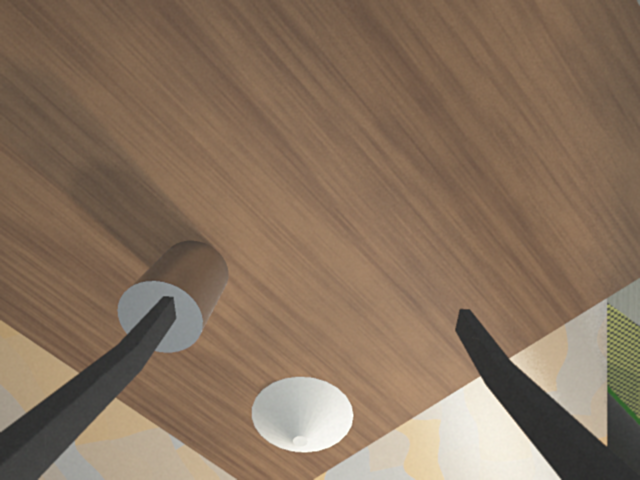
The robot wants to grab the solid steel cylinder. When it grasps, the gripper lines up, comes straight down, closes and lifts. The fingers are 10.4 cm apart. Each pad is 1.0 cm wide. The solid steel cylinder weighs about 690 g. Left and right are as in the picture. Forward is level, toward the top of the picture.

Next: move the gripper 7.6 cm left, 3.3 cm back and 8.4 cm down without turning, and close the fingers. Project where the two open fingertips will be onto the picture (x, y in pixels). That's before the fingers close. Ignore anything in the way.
[115, 277] and [281, 284]

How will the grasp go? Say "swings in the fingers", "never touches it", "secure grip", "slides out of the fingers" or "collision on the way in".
secure grip

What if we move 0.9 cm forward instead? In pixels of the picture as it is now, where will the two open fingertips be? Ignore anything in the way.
[171, 287] and [460, 299]

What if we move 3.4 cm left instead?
[83, 307] and [364, 319]

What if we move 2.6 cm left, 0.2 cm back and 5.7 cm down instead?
[169, 250] and [368, 259]

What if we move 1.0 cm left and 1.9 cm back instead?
[157, 349] and [424, 360]
